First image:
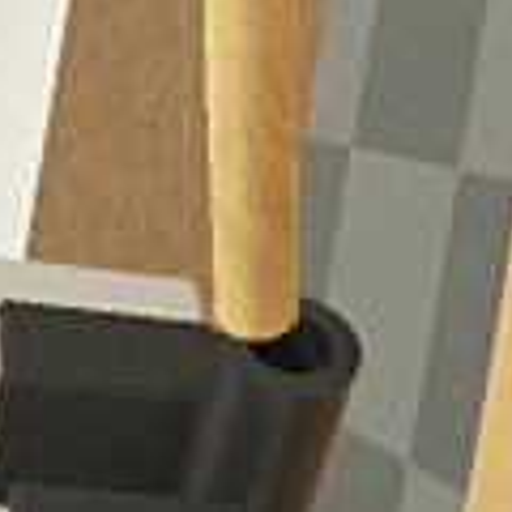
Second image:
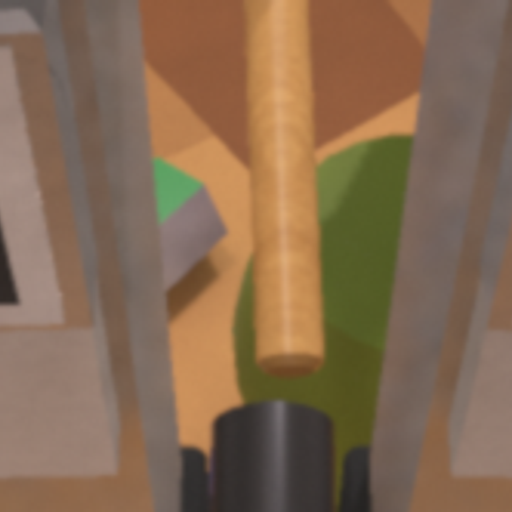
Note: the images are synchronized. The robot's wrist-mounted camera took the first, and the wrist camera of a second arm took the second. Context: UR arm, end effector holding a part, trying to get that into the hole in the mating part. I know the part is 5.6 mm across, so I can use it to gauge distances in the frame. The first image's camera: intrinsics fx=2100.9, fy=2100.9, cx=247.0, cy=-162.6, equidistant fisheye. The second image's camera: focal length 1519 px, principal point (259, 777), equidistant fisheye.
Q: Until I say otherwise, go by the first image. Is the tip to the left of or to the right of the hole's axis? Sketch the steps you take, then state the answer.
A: Tip at (257, 319), hole at (290, 343)
Gap along the axis ≈ 3.7 mm
Pushed straight in, it lands at (246, 356)
Its miss has a component of 38.0 px to the left
Scale that way ≈ 14.3 px/mm
Offset = 38.0 / 14.3 = 2.7 mm
So: left
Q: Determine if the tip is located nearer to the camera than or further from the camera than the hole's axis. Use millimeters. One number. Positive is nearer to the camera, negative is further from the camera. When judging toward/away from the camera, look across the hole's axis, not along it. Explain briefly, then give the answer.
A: The first image: tip at (257, 319), hole at (290, 343)
The second image: tip at (290, 371), hole at (272, 428)
Let g be the gap along the axis, d the offset away from the first image's camera, and s the offset to the right in the first image
s ≈ -2.7 mm
In the first image it looks 0.9 mm out along the axis: 0.73 g + 0.69 d + 0.01 s = 0.9
In the second image it looks 4.7 mm out along the axis: 0.91 g - 0.14 d - 0.4 s = 4.7
Solving: g = 3.6 mm, d = -2.5 mm
So: +2.5
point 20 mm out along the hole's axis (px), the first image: (353, 127)
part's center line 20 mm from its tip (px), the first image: (252, 89)
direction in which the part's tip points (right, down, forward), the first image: [0.02, 0.86, 0.51]
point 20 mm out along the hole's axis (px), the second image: (272, 227)
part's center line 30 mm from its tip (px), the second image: (278, 49)
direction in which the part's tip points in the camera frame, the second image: [0.03, 1.00, 0.00]
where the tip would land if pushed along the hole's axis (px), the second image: (291, 411)
